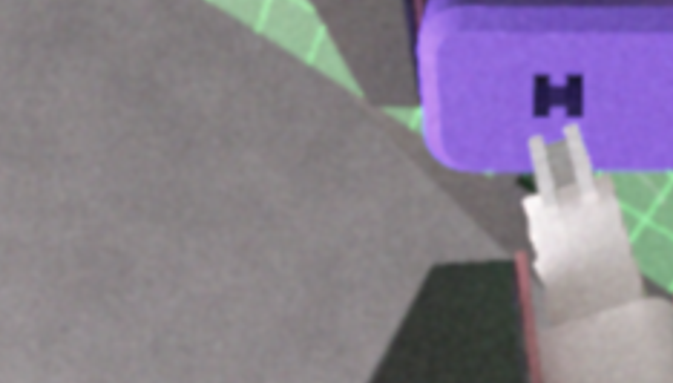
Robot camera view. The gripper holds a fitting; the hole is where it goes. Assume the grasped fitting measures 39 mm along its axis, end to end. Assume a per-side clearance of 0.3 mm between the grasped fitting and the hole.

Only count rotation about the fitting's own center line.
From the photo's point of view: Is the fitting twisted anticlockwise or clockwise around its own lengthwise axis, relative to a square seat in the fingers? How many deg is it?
Anticlockwise, 16°
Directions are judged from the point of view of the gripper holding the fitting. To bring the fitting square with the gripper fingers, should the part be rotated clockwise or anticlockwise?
Clockwise
